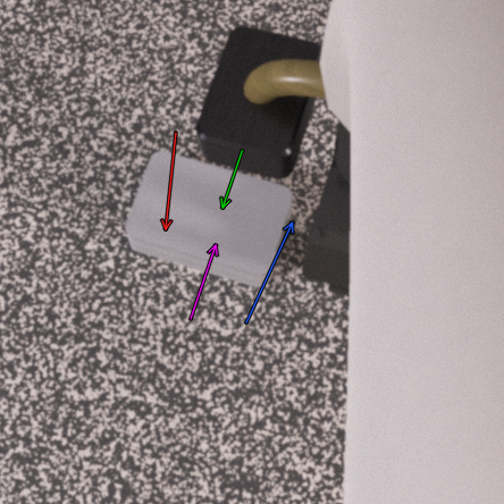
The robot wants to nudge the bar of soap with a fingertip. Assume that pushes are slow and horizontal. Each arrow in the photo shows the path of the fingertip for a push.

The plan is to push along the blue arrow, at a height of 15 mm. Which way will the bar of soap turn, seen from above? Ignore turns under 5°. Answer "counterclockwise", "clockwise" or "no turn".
counterclockwise
